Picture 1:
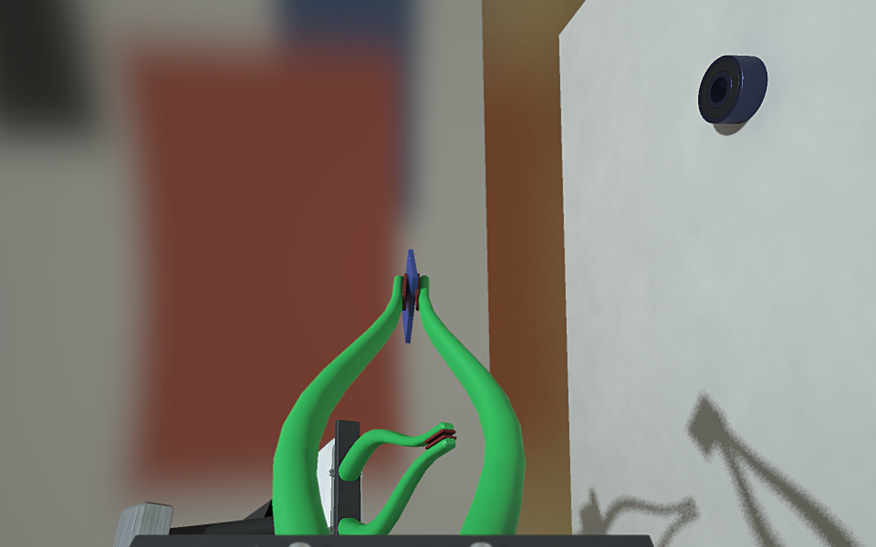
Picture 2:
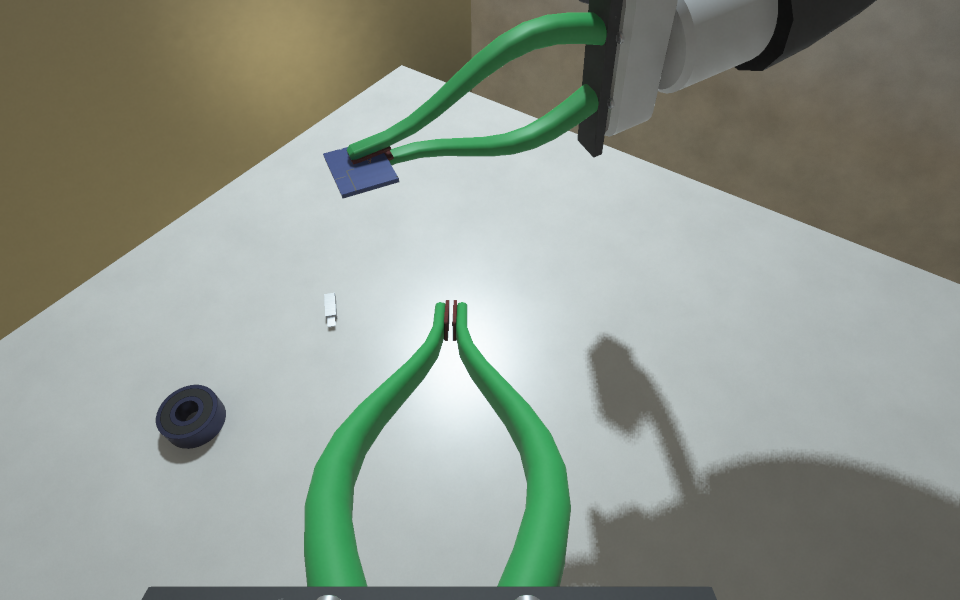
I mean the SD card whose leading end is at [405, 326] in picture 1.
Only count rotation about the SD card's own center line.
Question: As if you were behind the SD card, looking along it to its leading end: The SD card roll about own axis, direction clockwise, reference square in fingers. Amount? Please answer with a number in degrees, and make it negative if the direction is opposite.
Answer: -6
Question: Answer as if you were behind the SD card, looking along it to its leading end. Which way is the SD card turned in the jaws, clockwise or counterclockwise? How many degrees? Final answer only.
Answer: Counterclockwise, 6°
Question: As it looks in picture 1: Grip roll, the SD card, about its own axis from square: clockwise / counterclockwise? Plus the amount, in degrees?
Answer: Counterclockwise, 6°
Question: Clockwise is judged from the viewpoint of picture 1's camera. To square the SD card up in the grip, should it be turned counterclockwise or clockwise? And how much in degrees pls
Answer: Clockwise, 6°
